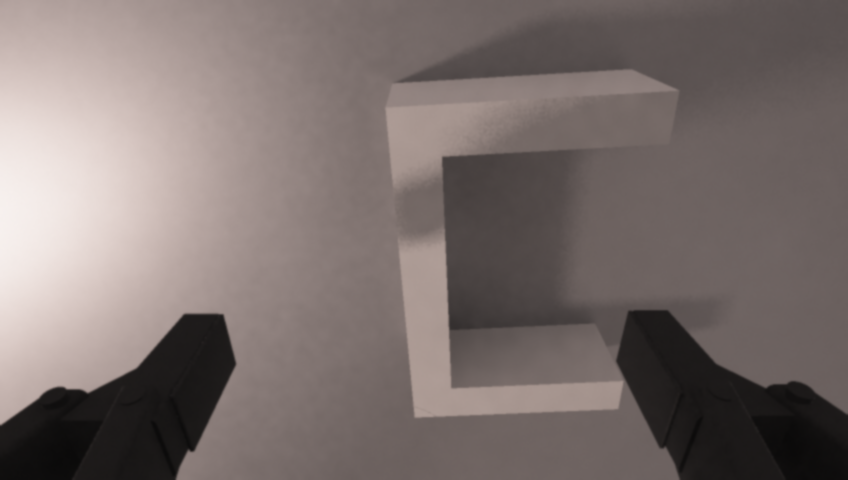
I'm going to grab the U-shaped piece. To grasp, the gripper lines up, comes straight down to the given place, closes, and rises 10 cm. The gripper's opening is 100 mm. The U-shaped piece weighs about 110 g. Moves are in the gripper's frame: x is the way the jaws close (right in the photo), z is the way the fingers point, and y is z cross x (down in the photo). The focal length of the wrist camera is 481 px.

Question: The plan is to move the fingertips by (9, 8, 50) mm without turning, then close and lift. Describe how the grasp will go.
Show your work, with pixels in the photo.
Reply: Open fingertips: (310, 264) and (592, 262)
Their height above the table: 18 mm
Way in: clear.
The fingers overlap it by 16 mm from their tips.
Width at the pads: 14 mm
Once gripped, the pads press on it head-on.
Weight: about 110 g
Center of mass: (481, 259), 20 mm horizontally from the middle of where it's gripped
The pads can hold that.
Answer: It's held firmly, and lifts cleanly.

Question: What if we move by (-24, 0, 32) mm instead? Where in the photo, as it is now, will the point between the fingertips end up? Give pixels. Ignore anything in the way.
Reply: (348, 271)

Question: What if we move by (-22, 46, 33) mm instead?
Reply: (366, 377)

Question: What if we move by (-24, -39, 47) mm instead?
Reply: (345, 137)

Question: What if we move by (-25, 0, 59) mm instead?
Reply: (357, 231)
